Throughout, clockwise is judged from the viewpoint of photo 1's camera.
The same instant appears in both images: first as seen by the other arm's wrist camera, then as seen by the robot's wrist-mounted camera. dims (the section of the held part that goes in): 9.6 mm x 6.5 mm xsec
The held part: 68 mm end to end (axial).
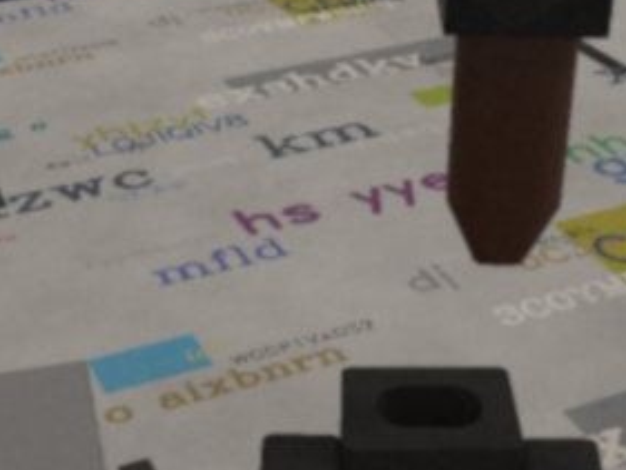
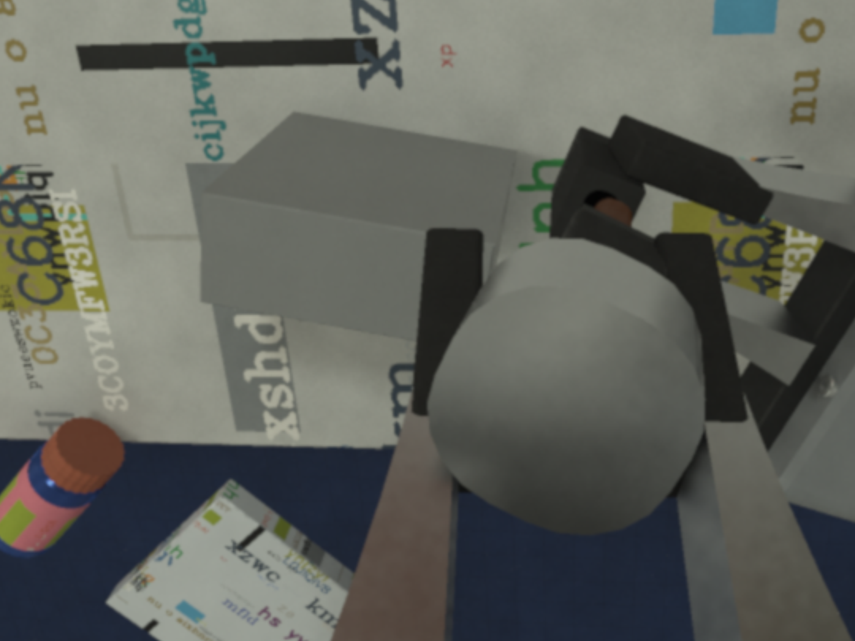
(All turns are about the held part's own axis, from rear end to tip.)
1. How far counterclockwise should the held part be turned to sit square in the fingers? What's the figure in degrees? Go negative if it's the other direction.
23
